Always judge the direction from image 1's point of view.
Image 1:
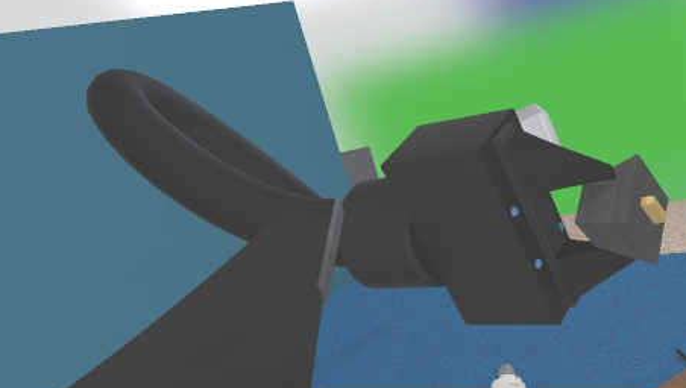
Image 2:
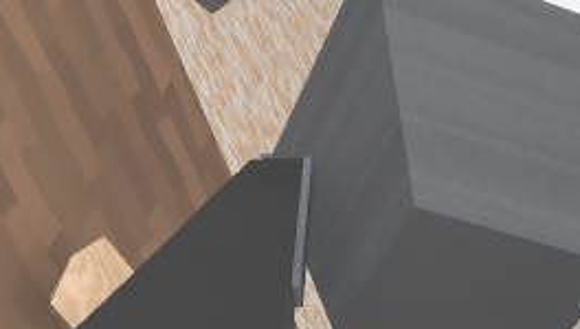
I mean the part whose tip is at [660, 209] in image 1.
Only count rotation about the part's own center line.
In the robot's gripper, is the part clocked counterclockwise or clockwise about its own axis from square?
Counterclockwise

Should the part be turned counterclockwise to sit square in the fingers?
No
